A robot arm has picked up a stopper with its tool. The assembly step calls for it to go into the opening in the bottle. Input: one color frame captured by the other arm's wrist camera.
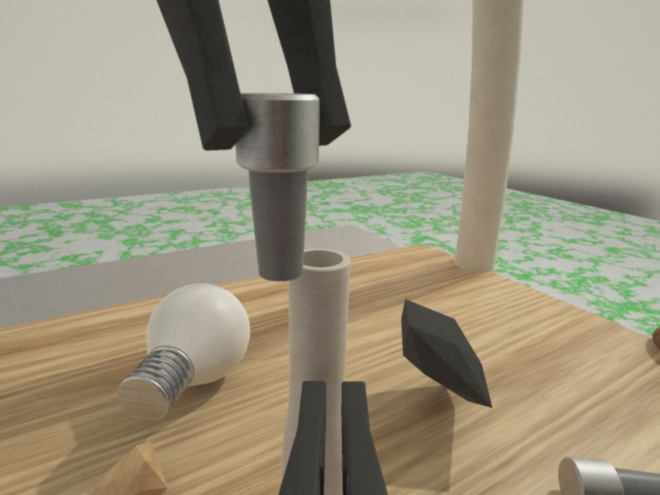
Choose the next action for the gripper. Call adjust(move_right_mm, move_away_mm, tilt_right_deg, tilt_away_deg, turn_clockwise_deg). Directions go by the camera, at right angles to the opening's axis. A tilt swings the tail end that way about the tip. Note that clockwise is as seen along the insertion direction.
adjust(11.4, 14.4, 0, 2, 0)
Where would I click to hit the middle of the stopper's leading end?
x=280, y=272
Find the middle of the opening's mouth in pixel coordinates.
x=319, y=258
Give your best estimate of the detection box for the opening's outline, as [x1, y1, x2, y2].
[295, 250, 343, 267]
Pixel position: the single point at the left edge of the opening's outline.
x=295, y=258
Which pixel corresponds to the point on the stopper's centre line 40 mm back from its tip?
x=277, y=122
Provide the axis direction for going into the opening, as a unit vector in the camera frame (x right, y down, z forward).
[-0.03, 0.94, 0.34]
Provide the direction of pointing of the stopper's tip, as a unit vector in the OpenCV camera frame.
[-0.02, 0.93, 0.37]
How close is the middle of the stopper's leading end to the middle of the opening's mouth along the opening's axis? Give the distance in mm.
1 mm
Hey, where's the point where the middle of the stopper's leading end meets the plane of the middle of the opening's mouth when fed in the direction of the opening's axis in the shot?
x=280, y=276
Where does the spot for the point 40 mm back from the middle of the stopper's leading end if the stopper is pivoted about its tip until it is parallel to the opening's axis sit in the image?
x=278, y=122
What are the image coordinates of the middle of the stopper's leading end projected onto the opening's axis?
x=319, y=254
